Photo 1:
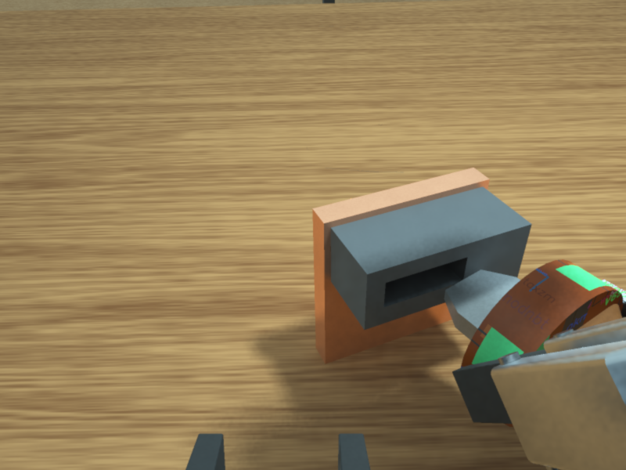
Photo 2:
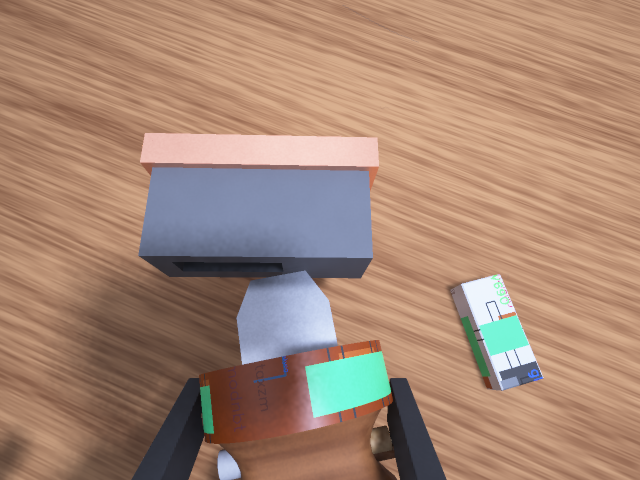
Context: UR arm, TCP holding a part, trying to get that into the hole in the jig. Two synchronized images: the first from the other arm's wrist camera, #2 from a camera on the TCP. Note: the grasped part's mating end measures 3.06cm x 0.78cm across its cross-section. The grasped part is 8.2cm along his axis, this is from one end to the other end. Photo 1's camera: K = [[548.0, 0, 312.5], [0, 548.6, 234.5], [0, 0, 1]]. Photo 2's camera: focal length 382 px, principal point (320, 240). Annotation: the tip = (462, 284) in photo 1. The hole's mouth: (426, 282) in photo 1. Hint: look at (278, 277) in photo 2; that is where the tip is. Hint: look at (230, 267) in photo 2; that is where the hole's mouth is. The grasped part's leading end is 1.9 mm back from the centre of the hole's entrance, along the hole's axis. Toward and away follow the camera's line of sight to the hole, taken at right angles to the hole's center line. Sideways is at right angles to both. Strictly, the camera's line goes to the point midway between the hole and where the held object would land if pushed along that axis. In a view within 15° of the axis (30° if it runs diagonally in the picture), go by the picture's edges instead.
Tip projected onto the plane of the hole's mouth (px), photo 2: (278, 271)
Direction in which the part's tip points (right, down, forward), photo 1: [-0.56, -0.50, 0.67]

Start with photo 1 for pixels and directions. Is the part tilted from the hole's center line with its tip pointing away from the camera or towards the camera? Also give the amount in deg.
7 degrees towards

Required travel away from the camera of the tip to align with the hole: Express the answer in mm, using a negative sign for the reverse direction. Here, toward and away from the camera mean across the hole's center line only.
-13.7

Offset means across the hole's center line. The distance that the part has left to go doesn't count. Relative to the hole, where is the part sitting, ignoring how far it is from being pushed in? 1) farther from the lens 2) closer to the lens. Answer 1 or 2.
1

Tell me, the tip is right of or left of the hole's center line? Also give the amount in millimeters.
9.5 mm right
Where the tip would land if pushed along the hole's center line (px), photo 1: (459, 281)
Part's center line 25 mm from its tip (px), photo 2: (290, 350)
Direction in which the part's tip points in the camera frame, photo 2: [-0.19, -0.94, 0.30]

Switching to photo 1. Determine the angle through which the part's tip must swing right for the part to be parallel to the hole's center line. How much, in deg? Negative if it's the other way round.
8
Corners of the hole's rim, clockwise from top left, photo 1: (385, 282), (467, 257), (463, 281), (383, 307)
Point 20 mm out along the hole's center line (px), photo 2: (225, 328)
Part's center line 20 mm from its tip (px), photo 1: (504, 315)

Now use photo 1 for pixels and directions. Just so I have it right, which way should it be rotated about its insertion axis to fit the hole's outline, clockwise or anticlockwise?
Clockwise

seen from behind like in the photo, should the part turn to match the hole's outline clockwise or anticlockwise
clockwise
